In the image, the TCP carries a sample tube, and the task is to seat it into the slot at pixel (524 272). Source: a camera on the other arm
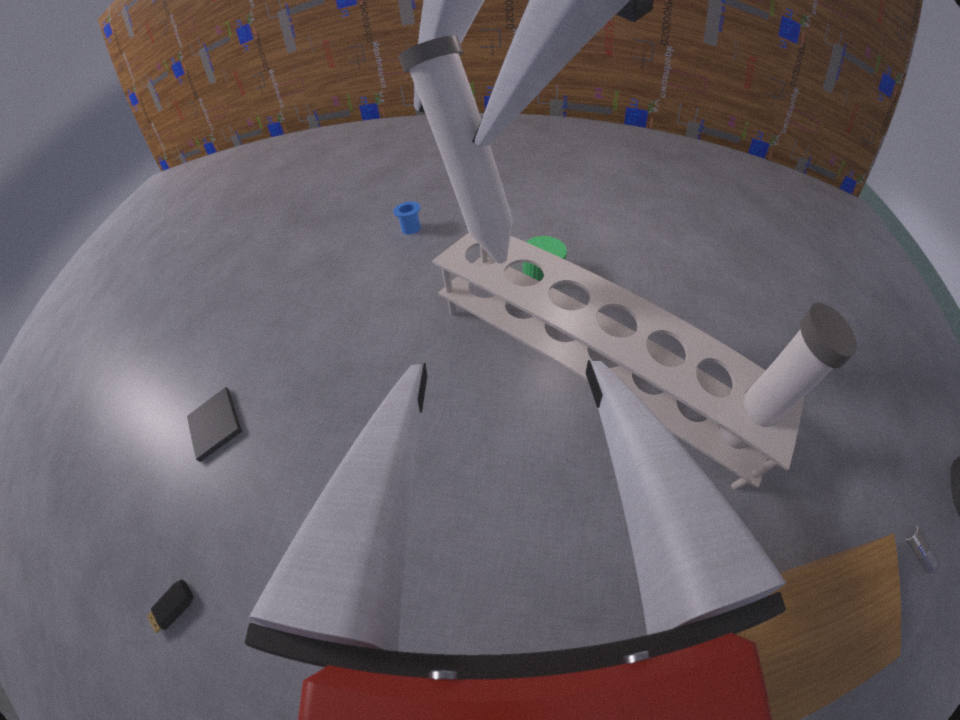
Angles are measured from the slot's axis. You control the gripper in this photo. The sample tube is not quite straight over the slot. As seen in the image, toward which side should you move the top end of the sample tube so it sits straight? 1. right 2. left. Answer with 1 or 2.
1
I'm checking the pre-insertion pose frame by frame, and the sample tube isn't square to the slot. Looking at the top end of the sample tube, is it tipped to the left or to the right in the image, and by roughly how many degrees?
To the left, about 14.6°
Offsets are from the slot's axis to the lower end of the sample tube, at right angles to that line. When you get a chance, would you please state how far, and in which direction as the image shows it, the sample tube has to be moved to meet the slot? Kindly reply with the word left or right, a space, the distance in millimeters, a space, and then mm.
right 12.7 mm
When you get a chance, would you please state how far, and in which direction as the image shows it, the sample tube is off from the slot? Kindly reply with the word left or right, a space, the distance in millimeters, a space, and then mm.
left 12.7 mm
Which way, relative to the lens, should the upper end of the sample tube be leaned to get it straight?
Toward the lens
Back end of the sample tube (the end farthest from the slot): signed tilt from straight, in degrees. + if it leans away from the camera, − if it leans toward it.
13.9°
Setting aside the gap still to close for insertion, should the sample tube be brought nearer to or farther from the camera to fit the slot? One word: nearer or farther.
farther
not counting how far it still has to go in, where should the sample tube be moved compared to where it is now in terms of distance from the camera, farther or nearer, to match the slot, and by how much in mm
farther, 13.0 mm
